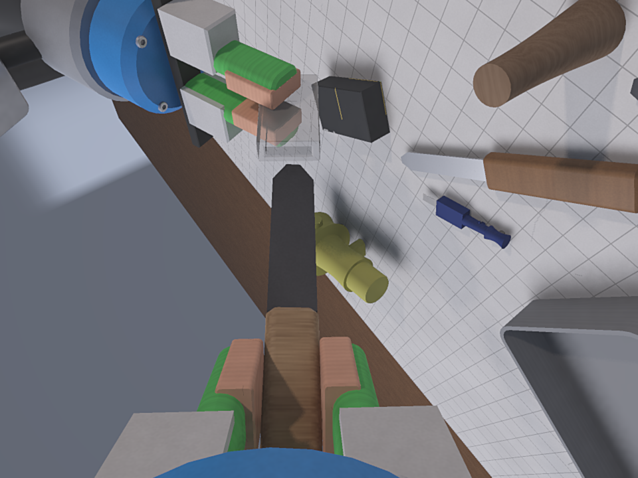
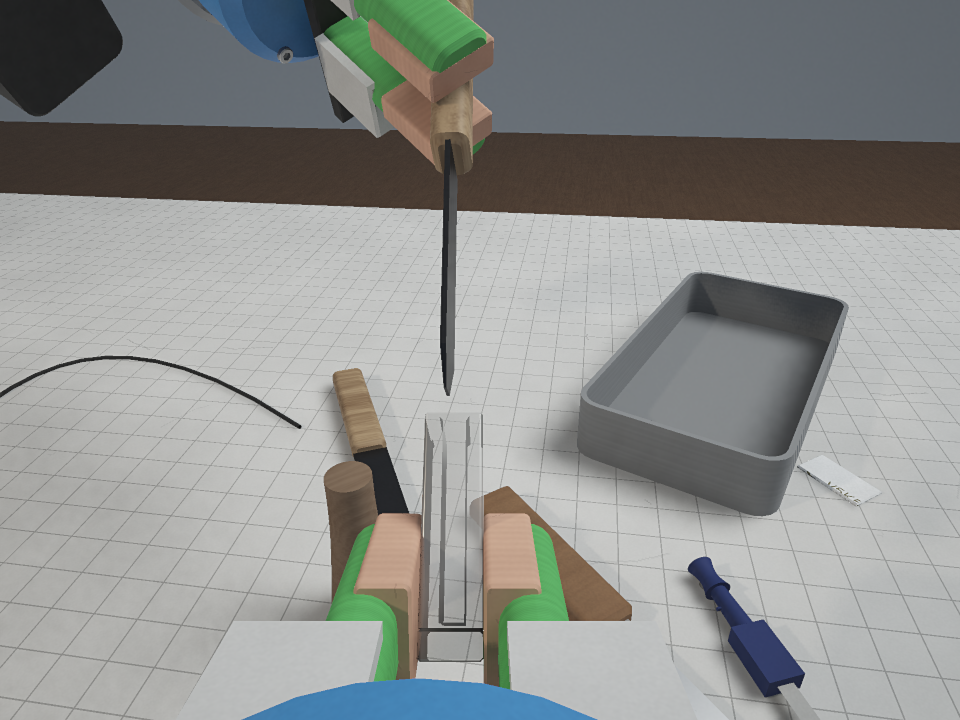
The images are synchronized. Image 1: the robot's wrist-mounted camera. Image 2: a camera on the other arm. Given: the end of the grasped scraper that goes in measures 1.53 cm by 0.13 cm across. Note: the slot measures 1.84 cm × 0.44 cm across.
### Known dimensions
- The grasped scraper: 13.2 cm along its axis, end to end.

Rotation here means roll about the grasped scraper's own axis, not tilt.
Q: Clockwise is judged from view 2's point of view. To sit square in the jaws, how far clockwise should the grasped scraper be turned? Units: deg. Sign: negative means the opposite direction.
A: 4.5

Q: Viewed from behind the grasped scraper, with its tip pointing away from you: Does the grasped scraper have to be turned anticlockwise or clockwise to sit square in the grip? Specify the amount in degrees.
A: anticlockwise, 4.5°

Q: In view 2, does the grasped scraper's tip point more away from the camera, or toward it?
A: toward

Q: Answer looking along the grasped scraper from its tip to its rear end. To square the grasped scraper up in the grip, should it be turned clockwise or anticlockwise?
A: clockwise
